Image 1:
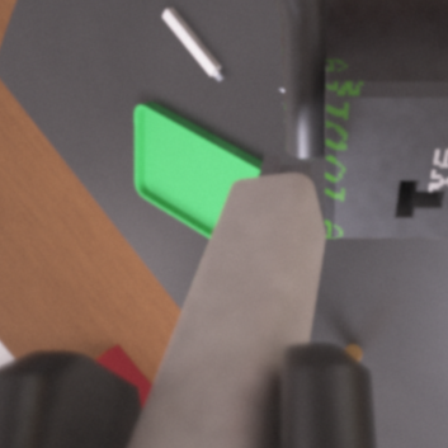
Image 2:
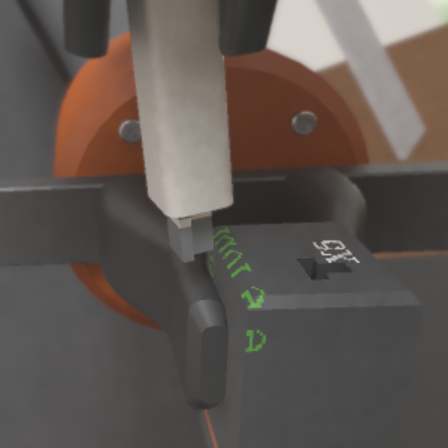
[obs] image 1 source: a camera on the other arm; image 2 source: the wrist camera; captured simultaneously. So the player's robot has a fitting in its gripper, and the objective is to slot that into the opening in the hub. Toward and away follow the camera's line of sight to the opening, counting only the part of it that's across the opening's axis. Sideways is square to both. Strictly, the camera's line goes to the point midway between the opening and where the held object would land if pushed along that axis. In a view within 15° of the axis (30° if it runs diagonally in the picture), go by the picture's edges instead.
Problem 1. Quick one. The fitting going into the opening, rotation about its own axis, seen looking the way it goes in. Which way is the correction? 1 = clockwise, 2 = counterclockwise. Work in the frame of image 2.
1
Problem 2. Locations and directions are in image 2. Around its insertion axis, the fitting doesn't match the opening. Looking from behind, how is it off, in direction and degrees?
Counter-clockwise by 12°
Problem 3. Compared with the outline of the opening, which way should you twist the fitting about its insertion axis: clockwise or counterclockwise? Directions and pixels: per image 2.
Twist it clockwise.
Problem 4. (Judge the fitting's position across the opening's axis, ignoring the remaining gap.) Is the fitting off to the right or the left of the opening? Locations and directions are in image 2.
It's off to the left.
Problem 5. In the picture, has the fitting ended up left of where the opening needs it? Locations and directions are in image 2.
Yes
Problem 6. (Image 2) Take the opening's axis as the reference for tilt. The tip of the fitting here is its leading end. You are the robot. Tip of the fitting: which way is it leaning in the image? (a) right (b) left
a
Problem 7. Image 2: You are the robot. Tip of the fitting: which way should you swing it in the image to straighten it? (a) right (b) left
b
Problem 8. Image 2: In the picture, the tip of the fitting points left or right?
right
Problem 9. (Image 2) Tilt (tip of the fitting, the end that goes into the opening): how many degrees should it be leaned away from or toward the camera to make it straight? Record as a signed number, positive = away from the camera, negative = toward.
-3°
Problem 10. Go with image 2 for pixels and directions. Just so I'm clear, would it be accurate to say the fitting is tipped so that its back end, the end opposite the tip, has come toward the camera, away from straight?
Yes
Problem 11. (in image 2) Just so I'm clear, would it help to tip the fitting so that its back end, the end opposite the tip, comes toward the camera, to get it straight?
No
